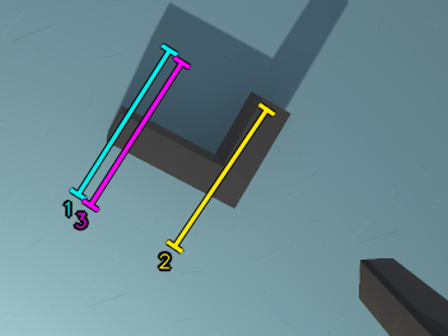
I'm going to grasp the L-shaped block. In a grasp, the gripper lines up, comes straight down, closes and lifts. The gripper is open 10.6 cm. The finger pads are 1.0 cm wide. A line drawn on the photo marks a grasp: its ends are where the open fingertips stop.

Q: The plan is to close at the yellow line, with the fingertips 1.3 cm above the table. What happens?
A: A finger hits the L-shaped block on the way in.
